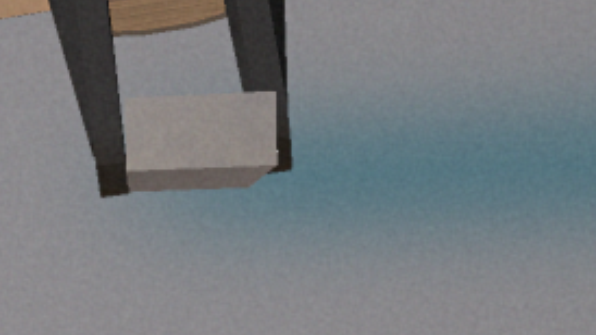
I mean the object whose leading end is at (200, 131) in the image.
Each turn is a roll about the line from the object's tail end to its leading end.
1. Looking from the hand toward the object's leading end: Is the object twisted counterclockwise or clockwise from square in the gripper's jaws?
Counterclockwise
